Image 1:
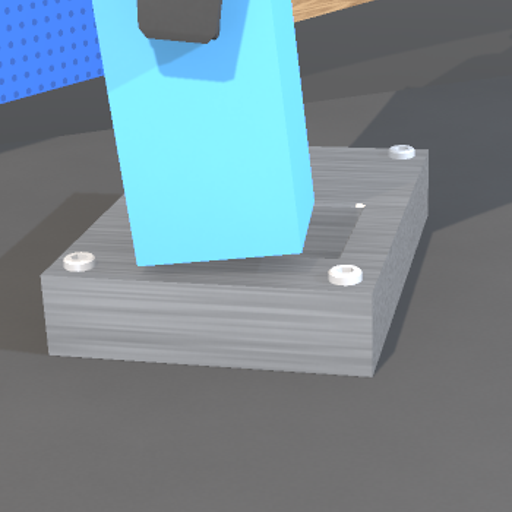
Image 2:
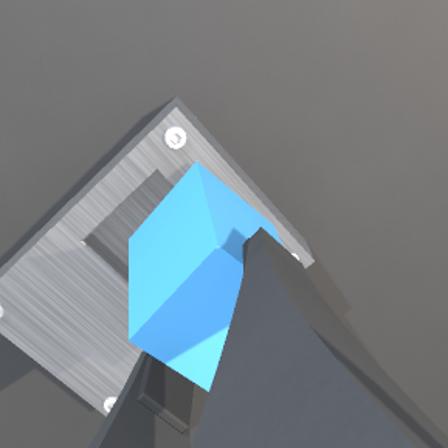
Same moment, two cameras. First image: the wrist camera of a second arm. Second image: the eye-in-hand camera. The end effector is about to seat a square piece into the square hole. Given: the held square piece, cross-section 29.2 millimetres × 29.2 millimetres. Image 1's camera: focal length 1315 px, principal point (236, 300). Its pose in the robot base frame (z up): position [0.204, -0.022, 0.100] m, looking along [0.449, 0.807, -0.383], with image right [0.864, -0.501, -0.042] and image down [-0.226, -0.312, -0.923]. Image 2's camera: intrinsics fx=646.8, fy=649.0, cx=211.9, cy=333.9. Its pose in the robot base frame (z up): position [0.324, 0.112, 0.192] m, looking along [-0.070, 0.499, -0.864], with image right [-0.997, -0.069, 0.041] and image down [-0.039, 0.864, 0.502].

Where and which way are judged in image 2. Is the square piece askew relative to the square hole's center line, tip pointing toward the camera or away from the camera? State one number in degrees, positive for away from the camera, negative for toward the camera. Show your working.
If it were straight, the square piece would be seen about 21° from end-on
It's seen about 25° from end-on
Its tail end leans 25 - 21 = 4° away from the camera, so its tip points toward the camera
So: -4

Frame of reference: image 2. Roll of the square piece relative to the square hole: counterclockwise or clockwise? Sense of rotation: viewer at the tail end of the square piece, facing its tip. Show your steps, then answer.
Across its tip, its midline runs from (168, 268) to (236, 194)
Matched to the square hole, that would run from (164, 264) to (240, 198)
So it's rolled about 6° counterclockwise
So: counterclockwise

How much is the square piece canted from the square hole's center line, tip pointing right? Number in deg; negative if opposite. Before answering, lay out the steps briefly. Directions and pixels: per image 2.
Tip at (201, 232)
50 mm back along its center line: (222, 329)
If it were straight, that would be at (207, 317)
The difference has a component of 15.3 px right
At about 4.58 px/mm, that's 15.3 / 4.58 = 3.3 mm
Its tail end leans asin(3.3 / 50) = 4° that way, so its tip points left
So: -4

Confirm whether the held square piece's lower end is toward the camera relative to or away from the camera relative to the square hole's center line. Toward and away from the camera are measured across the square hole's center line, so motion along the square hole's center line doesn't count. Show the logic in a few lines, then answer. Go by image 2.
Image 2: tip at (201, 232), square hole at (156, 244)
Image 1: tip at (229, 232), square hole at (273, 227)
Let g be the gap along the axis, d the offset away from image 2's camera, and s the offset to the right in image 2
s ≈ 12.9 mm
In image 2 it looks -4.5 mm out along the axis: 0.38 g + 0.92 d - 0.08 s = -4.5
In image 1 it looks -0.7 mm out along the axis: 0.94 g + 0.28 d - 0.18 s = -0.7
Solving: g = 3.2 mm, d = -5.1 mm
So: toward

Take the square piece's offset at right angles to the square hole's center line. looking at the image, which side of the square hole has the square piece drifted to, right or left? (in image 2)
right

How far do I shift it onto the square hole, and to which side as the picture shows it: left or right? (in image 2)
12.9 mm to the left
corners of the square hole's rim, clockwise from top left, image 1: (218, 199), (362, 205), (336, 258), (177, 250)
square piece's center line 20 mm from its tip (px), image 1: (214, 127)
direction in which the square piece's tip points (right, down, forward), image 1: [0.13, 0.92, 0.36]
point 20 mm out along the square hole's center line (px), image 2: (153, 273)
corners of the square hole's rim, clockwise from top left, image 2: (82, 241), (157, 171), (229, 246), (155, 308)
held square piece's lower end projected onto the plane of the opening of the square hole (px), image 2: (201, 228)
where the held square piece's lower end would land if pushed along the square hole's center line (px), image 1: (230, 248)
